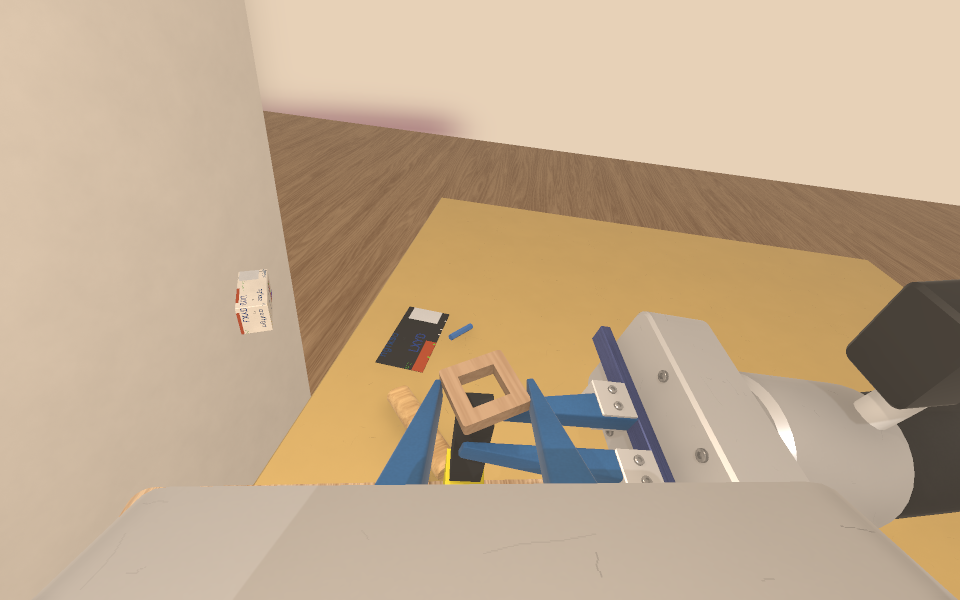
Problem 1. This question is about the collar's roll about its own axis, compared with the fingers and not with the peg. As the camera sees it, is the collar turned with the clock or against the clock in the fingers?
against

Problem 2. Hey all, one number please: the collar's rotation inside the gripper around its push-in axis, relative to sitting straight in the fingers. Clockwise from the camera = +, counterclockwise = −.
-23.6°

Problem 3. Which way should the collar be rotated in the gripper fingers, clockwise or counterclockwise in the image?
Clockwise

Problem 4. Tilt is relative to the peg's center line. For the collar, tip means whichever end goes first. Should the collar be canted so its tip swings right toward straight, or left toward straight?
Left

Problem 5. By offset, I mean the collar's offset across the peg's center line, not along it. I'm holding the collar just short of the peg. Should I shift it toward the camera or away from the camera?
I should shift it toward the camera.

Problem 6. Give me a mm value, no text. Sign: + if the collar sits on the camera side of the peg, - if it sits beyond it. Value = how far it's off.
-1.6

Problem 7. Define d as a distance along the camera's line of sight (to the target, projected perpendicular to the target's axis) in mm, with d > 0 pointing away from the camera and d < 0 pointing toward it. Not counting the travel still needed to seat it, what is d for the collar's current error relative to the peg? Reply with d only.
1.6

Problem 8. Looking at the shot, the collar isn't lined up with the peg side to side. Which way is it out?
Right

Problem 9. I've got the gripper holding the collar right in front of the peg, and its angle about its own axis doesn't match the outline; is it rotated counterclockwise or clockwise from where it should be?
It's rotated 23.5° counterclockwise from where it should be.
